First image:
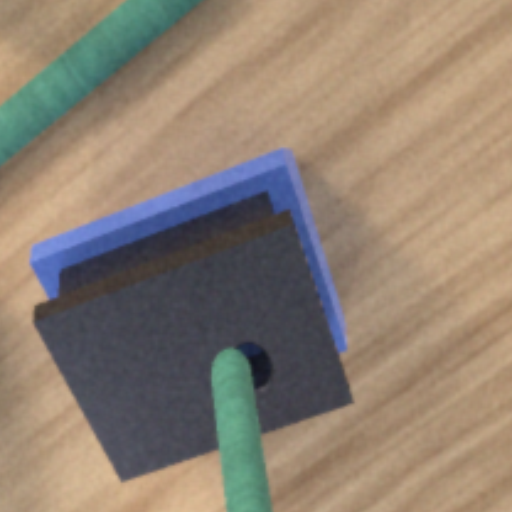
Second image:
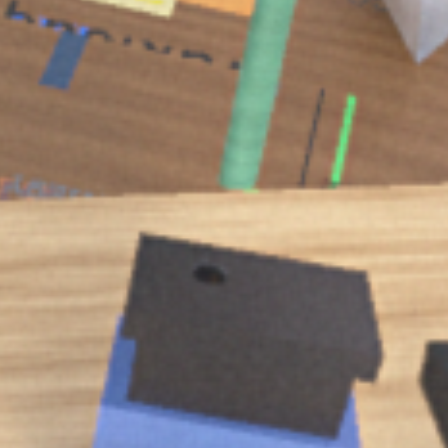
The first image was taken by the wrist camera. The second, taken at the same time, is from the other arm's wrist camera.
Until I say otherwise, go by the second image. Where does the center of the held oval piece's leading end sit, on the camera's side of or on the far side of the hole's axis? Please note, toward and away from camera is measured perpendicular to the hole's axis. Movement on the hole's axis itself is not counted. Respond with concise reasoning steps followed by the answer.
The second image: leading end at [236, 180], hole at [210, 272]
The first image: leading end at [231, 375], hole at [252, 367]
Let g be the gap along the axis, d the offset away from the second image's camera, and s the offset to the right in the second image
s ≈ 1.2 mm
In the second image it looks 17.4 mm out along the axis: 0.91 g + 0.41 d = 17.4
In the first image it looks 0.7 mm out along the axis: 0.52 g + 0.84 d + 0.13 s = 0.7
Solving: g = 26.1 mm, d = -15.5 mm
Answer: camera's side
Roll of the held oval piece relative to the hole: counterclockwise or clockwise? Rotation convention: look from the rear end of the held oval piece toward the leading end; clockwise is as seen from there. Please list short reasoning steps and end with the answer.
Across its leading end, its midline runs from [220, 176] to [253, 185]
Matched to the hole, that would run from [219, 177] to [254, 183]
So it's rolled about 19° clockwise
Answer: clockwise
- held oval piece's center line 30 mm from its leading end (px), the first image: [245, 485]
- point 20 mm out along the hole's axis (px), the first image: [260, 428]
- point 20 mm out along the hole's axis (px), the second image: [230, 181]
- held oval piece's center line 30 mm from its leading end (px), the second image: [272, 14]
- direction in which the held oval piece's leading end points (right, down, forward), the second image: [-0.11, 0.84, 0.53]
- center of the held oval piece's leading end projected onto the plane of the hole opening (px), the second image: [209, 306]
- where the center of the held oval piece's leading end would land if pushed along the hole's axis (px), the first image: [222, 297]
